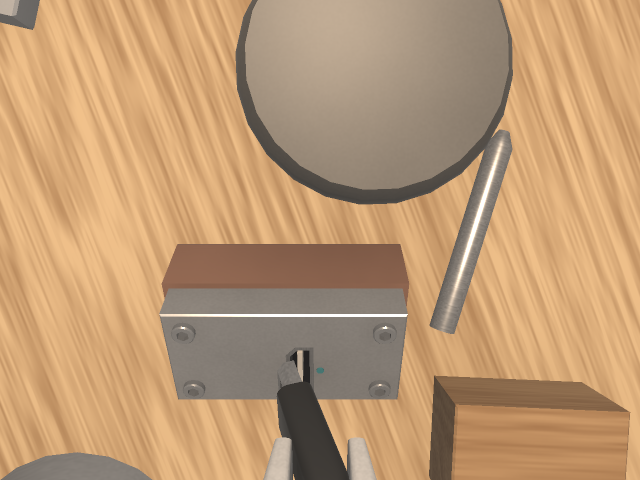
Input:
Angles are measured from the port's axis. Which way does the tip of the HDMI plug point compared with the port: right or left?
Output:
Left

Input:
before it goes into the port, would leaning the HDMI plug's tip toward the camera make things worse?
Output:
no

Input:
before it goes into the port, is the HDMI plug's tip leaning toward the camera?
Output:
no

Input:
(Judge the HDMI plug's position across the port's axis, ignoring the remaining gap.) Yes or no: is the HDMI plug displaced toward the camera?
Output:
No

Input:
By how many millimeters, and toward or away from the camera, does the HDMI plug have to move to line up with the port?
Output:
1 mm toward the camera.

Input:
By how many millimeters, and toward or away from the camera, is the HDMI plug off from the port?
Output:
1 mm away from the camera.

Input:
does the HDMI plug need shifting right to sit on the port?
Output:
yes
